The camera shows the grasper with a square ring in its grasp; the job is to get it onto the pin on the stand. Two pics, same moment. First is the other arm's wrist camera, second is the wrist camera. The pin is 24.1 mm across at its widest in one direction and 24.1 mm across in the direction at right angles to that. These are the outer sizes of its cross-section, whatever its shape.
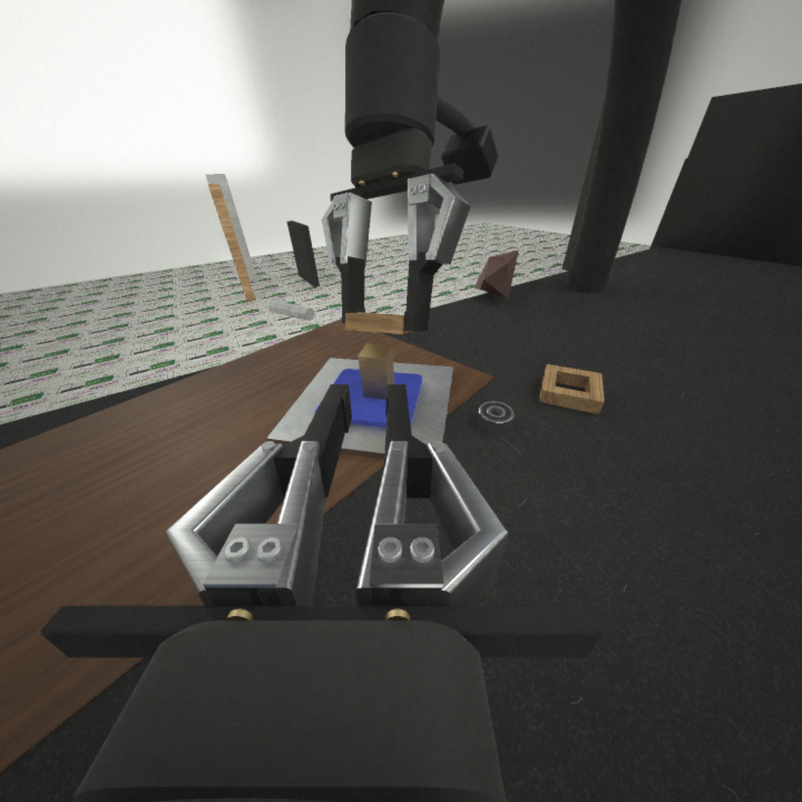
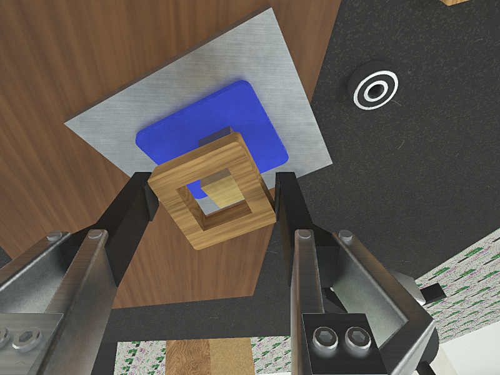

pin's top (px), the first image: (375, 350)
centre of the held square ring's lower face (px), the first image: (381, 330)
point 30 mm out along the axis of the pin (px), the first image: (372, 317)
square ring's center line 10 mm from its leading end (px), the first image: (382, 318)
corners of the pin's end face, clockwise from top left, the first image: (366, 343), (392, 345), (385, 358), (357, 356)
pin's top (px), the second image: (228, 191)
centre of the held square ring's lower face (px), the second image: (217, 187)
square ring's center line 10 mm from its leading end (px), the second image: (215, 197)
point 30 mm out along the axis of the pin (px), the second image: (233, 233)
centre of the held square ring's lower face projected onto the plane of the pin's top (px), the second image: (215, 173)
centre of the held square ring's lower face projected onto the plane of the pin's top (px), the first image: (382, 341)

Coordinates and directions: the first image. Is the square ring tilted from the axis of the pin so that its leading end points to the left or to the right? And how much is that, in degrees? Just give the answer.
7 degrees left

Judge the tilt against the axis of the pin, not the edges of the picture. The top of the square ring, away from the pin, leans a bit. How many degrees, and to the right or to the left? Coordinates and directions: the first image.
7° to the right

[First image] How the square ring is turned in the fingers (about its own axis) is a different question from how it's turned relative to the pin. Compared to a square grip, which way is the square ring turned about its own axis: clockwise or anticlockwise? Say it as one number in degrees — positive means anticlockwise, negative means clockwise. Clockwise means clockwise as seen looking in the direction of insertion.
25

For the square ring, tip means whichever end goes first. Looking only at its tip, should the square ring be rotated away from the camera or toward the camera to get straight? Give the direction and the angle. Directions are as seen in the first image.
Away from the camera, 19°

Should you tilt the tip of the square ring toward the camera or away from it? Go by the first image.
away

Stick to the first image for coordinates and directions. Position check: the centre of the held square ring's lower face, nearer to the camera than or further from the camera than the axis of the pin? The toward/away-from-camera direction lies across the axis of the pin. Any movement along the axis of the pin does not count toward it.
further

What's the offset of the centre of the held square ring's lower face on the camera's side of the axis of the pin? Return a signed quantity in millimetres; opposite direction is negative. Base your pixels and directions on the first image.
-16.7

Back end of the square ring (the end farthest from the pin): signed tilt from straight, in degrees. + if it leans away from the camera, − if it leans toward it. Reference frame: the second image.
-19°
